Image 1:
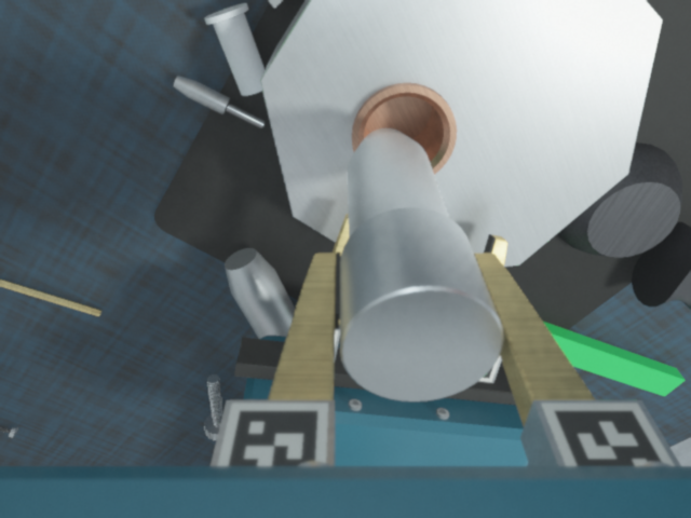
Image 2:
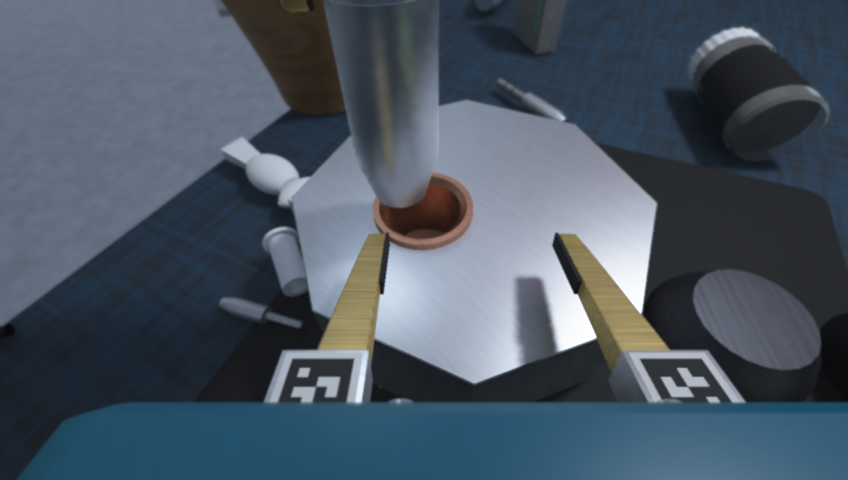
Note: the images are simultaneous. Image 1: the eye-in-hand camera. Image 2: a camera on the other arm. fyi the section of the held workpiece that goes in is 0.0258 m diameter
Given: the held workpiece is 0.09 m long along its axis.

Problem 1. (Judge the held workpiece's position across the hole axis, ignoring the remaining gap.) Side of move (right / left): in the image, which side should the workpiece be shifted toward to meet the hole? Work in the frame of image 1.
Right
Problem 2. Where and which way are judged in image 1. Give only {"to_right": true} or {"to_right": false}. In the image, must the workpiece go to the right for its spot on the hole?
{"to_right": true}
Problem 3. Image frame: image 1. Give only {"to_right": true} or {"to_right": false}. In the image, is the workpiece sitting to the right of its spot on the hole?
{"to_right": false}
